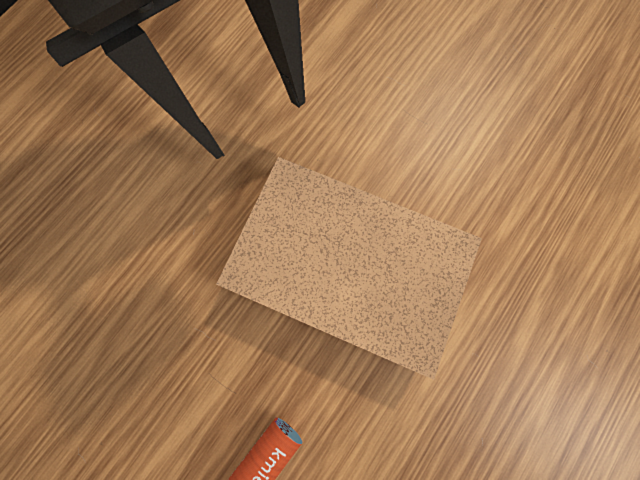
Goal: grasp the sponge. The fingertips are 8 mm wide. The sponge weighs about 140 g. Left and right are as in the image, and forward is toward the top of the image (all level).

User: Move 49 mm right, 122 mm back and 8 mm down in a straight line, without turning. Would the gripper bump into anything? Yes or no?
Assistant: Yes
